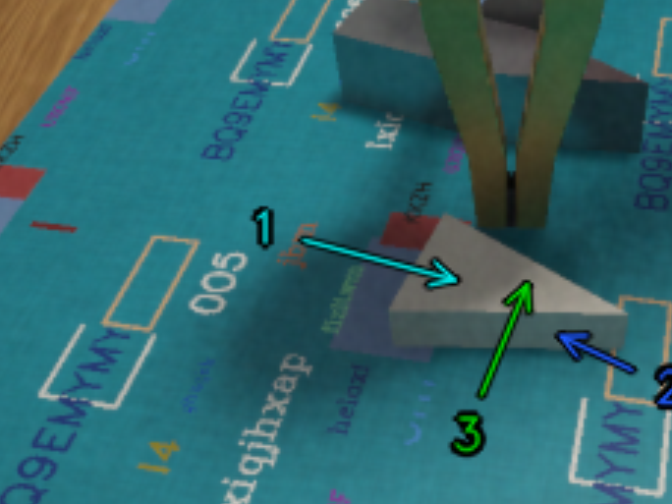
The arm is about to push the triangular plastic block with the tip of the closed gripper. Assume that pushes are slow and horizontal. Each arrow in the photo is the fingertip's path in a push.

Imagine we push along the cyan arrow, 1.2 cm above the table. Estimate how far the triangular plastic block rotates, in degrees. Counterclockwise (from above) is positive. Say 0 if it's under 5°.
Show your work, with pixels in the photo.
The push goes from (303, 240) to (454, 279).
In the photo, it goes mostly right.
The center of mass is at (485, 295). Projected to the push's height, it's at (485, 287).
The push's line passes through the center of mass.
Pushing right, through the center of mass, slides it with almost no turn.
Answer: 0
